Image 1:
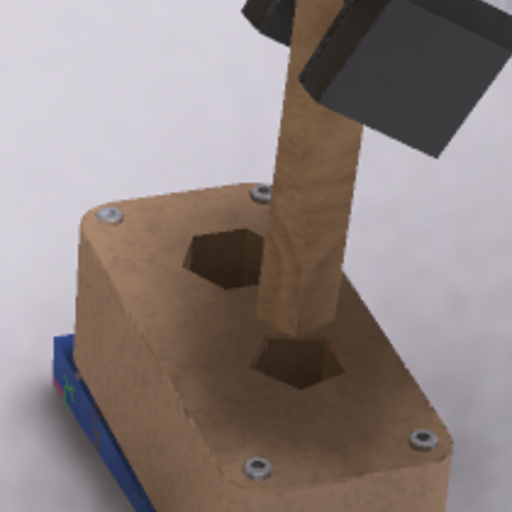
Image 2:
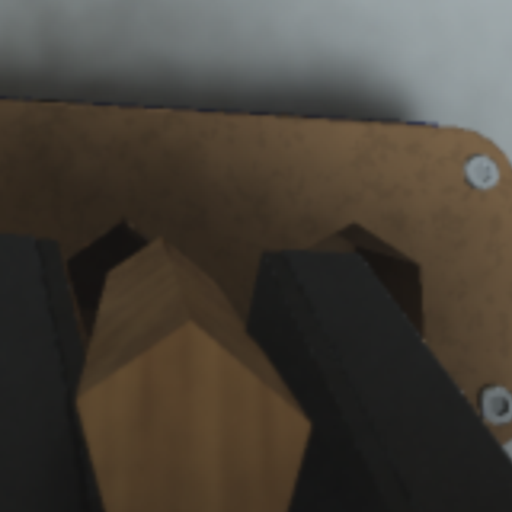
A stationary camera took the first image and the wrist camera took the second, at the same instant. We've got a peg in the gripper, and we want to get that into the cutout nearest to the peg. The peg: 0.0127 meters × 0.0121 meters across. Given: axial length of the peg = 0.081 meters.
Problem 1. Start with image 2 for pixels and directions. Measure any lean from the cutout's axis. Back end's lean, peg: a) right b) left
b
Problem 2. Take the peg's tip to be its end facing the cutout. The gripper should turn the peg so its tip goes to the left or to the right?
So the tip goes to the left.
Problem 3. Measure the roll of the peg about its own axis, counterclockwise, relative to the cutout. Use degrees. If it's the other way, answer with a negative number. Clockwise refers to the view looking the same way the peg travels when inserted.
0
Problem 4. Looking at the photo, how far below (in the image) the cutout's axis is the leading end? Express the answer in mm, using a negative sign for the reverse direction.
0.2
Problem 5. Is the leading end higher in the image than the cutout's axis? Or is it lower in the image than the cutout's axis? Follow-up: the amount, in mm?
Lower, 0.2 mm
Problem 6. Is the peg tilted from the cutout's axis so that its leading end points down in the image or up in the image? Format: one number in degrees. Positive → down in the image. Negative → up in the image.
2
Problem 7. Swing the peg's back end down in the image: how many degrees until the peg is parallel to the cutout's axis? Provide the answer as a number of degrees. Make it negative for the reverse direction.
2
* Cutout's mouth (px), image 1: (298, 359)
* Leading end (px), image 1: (294, 308)
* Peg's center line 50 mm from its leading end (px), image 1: (327, 71)
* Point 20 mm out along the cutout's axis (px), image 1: (307, 255)
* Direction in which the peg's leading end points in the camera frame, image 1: [-0.13, 0.74, 0.66]
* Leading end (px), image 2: (160, 295)
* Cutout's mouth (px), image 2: (123, 285)
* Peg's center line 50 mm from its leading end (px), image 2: (173, 361)
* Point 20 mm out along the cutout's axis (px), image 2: (151, 309)
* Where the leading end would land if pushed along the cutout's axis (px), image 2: (149, 286)
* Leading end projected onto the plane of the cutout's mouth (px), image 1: (291, 347)
